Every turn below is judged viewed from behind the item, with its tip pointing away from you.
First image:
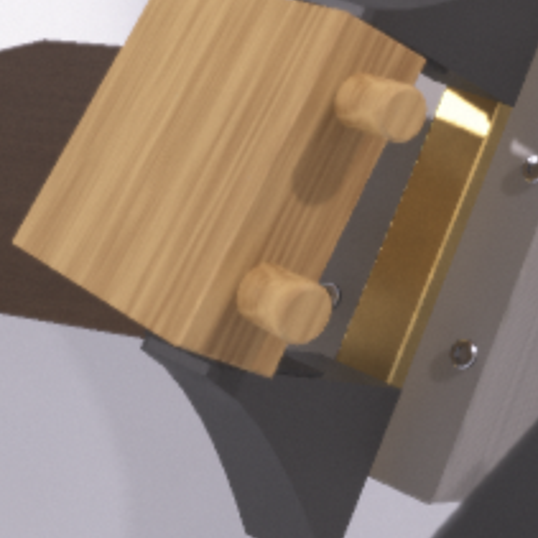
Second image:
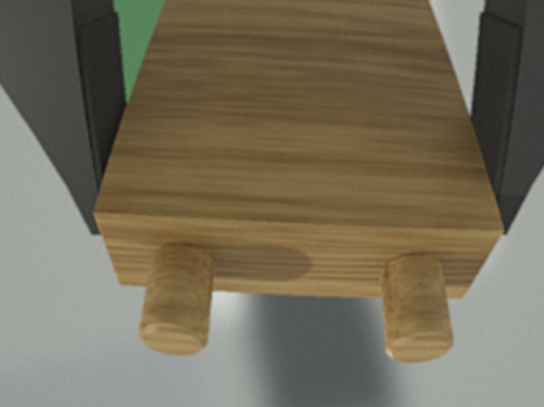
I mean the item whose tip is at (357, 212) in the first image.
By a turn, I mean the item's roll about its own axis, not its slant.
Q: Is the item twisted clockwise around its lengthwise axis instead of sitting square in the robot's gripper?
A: No

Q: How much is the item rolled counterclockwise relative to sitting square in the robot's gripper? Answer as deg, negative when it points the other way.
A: 4
